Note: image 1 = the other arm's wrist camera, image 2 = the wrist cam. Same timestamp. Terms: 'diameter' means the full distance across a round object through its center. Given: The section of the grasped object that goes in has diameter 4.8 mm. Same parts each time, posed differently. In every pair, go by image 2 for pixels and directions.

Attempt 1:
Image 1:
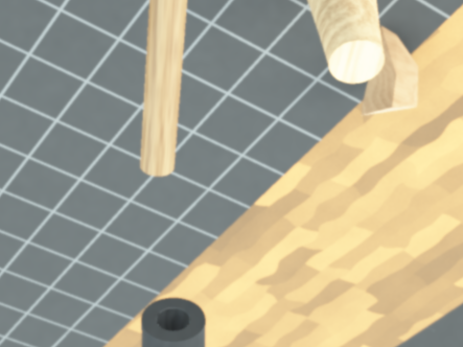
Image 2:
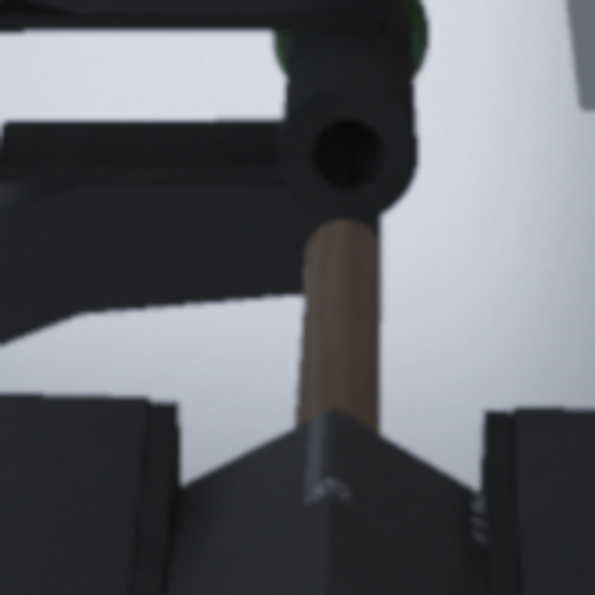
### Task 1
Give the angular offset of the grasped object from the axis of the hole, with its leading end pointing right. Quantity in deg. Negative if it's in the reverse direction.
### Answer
1
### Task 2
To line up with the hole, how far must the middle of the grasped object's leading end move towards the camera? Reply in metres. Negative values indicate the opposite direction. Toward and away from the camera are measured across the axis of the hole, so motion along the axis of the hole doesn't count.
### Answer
-0.002
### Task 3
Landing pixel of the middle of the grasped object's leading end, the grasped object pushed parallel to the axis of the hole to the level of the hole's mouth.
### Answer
[346, 123]
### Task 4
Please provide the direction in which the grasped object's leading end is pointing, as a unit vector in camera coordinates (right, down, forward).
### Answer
[0.03, -0.15, 0.99]
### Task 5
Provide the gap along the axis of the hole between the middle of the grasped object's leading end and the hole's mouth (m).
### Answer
0.029

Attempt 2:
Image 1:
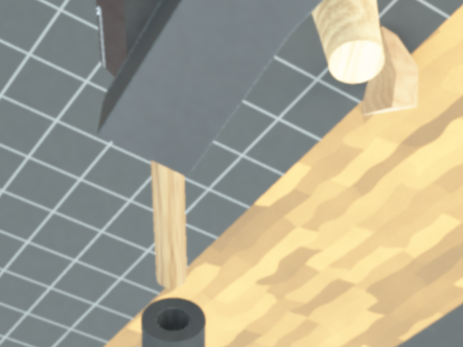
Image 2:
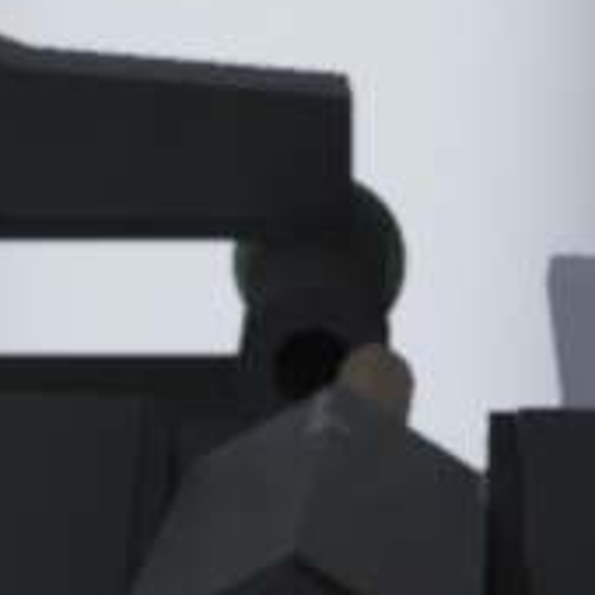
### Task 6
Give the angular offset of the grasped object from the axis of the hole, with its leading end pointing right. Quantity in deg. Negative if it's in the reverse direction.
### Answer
3
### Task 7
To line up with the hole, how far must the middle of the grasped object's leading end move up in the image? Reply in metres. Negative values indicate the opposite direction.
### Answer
0.000
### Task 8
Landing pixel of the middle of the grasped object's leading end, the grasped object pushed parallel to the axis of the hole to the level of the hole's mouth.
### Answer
[376, 364]
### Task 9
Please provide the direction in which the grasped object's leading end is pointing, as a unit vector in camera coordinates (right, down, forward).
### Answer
[0.07, 0.07, 0.99]
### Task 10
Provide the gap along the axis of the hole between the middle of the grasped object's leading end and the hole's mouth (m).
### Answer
0.005
